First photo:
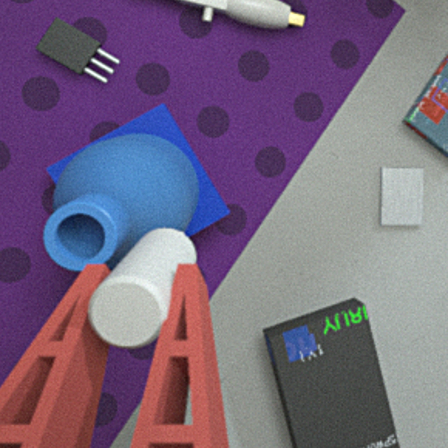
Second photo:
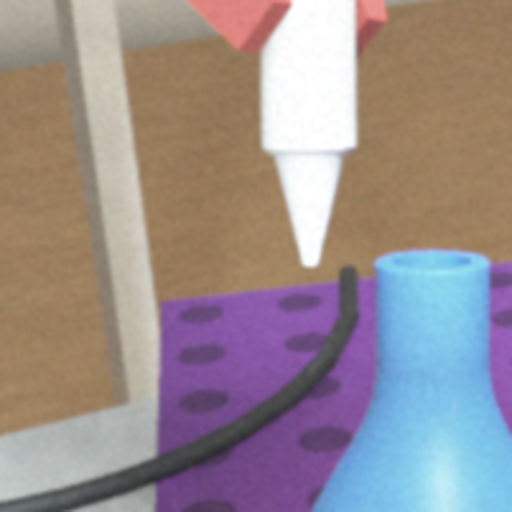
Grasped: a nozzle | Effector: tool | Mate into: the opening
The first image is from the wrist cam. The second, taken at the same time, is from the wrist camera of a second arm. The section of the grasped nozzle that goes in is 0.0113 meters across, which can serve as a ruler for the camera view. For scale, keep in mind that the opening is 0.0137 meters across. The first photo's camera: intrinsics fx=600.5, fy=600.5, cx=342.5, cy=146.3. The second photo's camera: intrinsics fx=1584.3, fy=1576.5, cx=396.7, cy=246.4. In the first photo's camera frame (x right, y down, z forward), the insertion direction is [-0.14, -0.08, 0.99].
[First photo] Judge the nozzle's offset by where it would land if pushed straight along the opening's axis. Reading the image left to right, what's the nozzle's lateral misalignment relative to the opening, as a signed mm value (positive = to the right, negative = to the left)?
+28 mm
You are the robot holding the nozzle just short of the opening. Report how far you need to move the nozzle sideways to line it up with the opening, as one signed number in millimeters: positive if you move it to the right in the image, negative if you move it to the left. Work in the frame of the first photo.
-28 mm
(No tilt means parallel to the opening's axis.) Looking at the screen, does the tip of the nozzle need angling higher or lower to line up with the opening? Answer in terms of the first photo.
Lower
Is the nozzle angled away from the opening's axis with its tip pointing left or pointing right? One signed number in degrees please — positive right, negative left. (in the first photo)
4
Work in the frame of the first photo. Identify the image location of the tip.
(180, 235)
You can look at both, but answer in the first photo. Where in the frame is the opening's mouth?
(80, 237)
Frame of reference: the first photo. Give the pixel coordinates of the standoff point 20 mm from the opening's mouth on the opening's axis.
(56, 255)
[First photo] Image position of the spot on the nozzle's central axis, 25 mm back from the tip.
(159, 265)
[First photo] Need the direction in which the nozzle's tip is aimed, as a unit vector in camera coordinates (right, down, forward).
[-0.07, -0.14, 0.99]
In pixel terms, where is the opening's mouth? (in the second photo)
(431, 261)
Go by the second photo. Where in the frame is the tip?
(310, 264)
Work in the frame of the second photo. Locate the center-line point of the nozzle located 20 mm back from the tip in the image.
(309, 141)
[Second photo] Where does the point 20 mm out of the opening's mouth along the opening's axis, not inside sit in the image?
(431, 147)
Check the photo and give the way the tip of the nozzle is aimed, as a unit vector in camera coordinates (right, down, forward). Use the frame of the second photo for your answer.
[0.00, 1.00, 0.08]
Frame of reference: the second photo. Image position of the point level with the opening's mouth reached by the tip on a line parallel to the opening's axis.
(310, 284)
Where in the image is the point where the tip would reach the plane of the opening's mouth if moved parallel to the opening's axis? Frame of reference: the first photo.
(181, 232)
